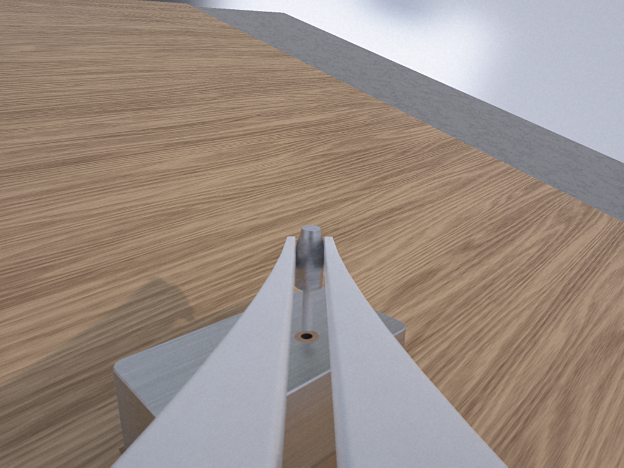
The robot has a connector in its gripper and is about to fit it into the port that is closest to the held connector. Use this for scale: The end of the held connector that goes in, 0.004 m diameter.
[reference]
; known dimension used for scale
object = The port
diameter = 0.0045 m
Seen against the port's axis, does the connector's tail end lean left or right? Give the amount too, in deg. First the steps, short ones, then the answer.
Tip at [306, 330]
30 mm back along its center line: [309, 253]
If it were straight, that would be at [306, 253]
The difference has a component of 3.2 px right
At about 2.88 px/mm, that's 3.2 / 2.88 = 1.1 mm
Its tail end leans asin(1.1 / 30) = 2° that way, so its tip points left
Answer: Right, 2°
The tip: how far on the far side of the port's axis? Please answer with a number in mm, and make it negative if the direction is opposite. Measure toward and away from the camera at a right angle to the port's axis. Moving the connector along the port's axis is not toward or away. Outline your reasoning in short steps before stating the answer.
Tip at [306, 330], port at [306, 336]
Gap along the axis ≈ 3.6 mm
Pushed straight in, it lands at [306, 338]
Its miss has a component of 2.3 px towards the camera
Scale that way ≈ 1.41 px/mm
Offset = 2.3 / 1.41 = 1.6 mm
Answer: -1.6
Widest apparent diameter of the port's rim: 12 px
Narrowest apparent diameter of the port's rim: 6 px
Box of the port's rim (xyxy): [300, 333, 312, 339]
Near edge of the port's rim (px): [306, 339]
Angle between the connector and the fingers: 90°
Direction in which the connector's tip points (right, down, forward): [-0.04, 0.95, 0.32]
